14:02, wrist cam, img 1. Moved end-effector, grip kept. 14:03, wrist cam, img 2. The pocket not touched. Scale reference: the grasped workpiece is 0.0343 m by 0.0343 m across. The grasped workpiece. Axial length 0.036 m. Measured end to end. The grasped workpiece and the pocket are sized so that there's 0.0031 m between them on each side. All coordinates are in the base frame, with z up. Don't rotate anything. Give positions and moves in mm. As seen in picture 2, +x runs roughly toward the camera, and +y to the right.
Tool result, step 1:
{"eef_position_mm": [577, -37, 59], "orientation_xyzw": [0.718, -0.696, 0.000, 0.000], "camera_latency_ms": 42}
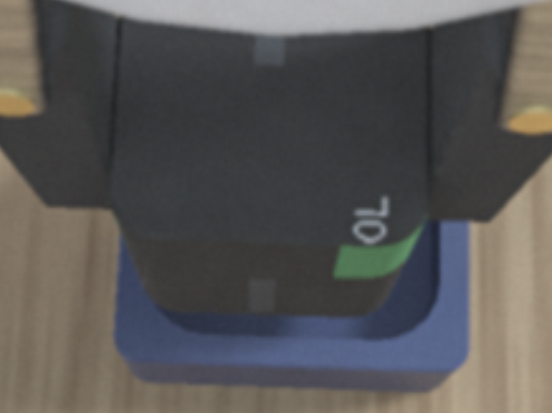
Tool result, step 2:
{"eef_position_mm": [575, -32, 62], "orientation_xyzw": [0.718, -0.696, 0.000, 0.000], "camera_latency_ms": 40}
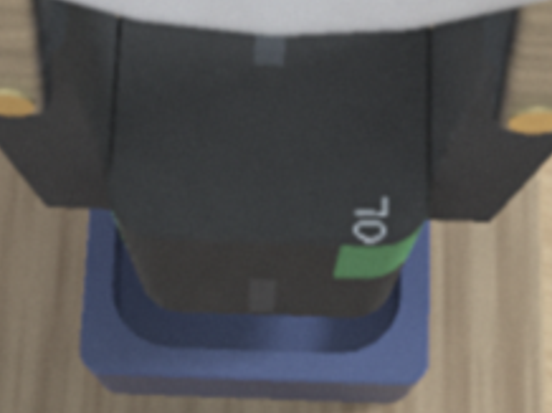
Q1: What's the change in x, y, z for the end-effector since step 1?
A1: [-2, 5, 3]
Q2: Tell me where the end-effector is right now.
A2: [575, -32, 62]
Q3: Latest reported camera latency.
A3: 40 ms
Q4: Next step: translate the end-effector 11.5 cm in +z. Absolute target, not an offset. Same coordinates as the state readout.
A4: [575, -32, 177]
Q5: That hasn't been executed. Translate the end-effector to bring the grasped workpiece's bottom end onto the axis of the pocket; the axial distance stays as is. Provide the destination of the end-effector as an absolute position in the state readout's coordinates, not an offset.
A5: [576, -33, 62]
